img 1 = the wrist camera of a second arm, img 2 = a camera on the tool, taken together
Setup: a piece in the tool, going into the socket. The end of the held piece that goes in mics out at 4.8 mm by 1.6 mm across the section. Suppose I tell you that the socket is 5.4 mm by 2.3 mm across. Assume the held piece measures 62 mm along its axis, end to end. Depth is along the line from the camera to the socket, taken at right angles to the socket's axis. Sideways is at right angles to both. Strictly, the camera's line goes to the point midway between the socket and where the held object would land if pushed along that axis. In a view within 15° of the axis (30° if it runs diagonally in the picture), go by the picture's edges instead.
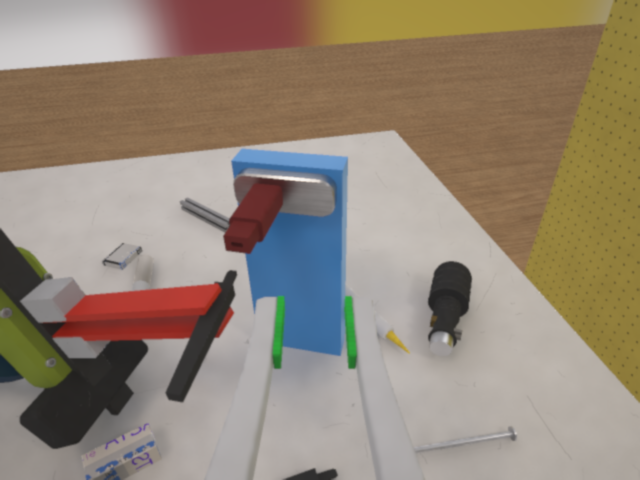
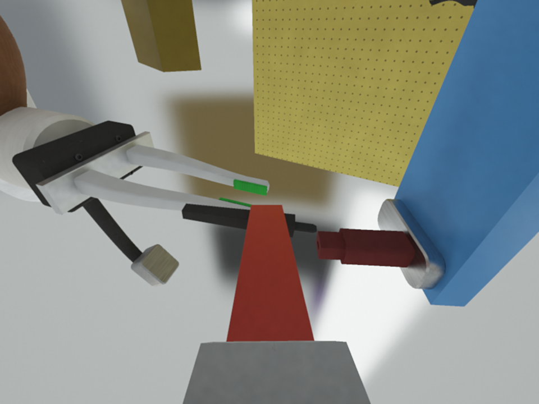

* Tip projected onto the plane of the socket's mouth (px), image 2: (322, 229)
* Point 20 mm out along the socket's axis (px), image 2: (278, 242)

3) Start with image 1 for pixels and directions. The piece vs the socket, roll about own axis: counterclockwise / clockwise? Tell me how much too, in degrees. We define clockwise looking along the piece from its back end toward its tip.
Can't tell exactly from this view: somewhere between 17.0° clockwise and 12.0° counterclockwise. I'd look again from closer, or from another side.

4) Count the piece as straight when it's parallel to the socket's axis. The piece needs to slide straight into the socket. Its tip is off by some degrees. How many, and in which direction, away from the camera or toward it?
3.3 degrees, toward the camera.

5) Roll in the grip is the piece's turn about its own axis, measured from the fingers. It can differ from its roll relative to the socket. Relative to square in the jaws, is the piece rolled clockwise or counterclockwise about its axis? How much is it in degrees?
Can't tell exactly from this view: probably between 36.0° clockwise and 6.0° clockwise. A closer look or another angle would help.
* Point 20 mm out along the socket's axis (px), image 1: (218, 274)
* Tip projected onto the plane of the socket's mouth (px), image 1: (235, 267)
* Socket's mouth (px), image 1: (236, 244)
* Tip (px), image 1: (233, 271)
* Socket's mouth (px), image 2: (318, 244)
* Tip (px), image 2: (316, 228)
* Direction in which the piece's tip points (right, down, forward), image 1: [0.19, -0.65, 0.73]
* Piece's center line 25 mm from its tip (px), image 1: (213, 314)
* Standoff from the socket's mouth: 2.9 mm

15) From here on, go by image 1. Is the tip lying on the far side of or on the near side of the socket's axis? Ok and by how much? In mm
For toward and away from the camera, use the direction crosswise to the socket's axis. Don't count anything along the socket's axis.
12.3 mm to the far side

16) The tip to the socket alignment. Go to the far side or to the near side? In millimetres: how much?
12.3 mm to the near side

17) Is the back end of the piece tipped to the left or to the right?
right

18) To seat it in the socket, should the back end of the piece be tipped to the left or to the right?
left

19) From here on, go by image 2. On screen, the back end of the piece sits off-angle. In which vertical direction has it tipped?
Up

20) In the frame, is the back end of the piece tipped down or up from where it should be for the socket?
up
